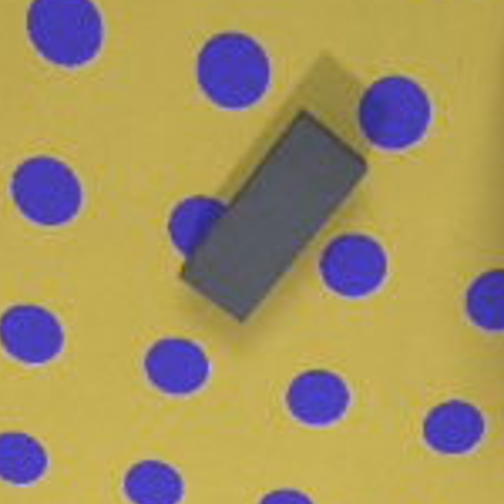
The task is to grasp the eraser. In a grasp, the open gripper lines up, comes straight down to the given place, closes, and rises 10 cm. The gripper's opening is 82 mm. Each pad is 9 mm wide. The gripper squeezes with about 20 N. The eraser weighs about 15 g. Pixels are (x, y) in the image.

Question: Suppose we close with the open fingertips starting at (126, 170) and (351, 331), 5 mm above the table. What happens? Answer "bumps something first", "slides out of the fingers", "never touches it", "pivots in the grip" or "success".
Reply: success
